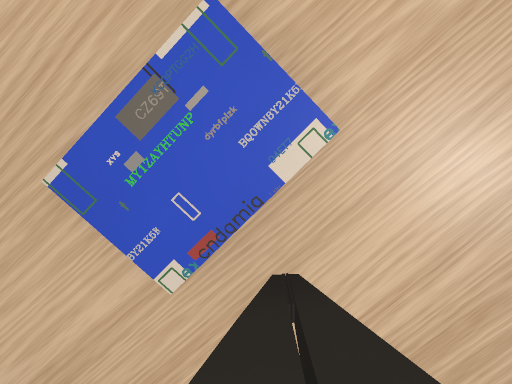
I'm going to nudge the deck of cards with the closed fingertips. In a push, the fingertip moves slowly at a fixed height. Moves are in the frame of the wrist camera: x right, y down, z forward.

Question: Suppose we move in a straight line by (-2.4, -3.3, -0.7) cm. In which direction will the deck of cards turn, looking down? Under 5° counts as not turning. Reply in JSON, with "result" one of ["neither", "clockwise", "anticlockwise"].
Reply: {"result": "neither"}
